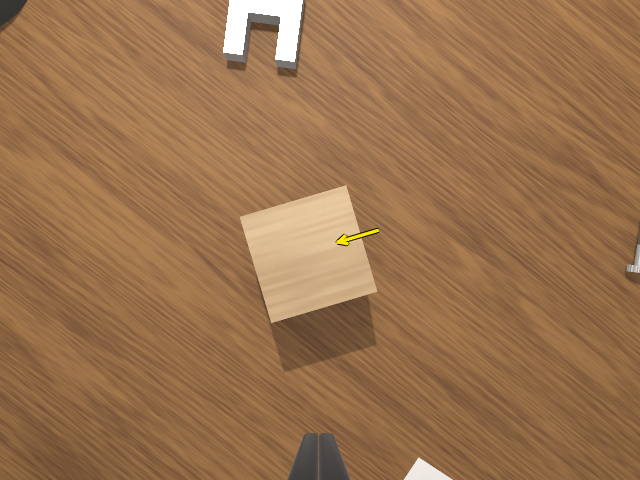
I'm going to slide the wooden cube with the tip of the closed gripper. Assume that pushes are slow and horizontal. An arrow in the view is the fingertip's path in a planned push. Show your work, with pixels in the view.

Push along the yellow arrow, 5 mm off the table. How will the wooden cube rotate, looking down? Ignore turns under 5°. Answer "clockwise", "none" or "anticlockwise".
Center of mass: (309, 251)
Path: (377, 230) to (338, 242)
The line of the push goes through the center of mass.
That leaves almost no lever to turn it.
Answer: none
